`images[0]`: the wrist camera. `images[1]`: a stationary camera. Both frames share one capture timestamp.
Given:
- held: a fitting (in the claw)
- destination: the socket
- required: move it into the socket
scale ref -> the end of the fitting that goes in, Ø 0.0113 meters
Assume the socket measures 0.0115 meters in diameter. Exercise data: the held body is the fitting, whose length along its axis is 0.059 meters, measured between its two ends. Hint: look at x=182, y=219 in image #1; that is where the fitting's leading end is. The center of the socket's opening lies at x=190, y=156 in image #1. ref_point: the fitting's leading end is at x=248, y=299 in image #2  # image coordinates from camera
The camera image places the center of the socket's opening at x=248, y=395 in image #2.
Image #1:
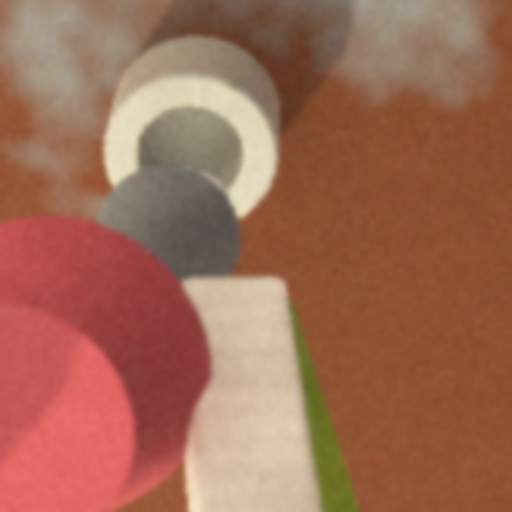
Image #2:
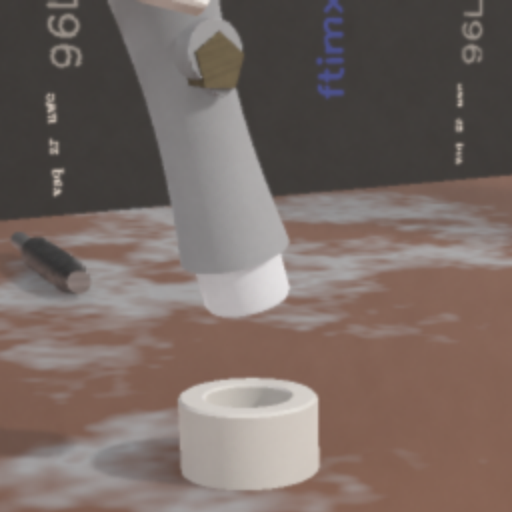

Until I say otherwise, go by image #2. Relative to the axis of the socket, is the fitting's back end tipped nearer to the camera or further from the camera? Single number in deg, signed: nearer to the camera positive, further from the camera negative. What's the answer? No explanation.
10
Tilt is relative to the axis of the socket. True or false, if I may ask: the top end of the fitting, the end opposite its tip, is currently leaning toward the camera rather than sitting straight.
True
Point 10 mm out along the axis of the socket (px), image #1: x=184, y=199
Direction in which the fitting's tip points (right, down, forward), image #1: [0.28, -0.33, 0.90]
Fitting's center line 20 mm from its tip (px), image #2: x=208, y=156
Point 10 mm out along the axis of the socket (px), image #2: x=245, y=324
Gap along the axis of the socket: 13.4 mm
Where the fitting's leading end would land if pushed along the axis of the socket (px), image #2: x=251, y=395
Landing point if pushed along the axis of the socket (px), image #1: x=190, y=160
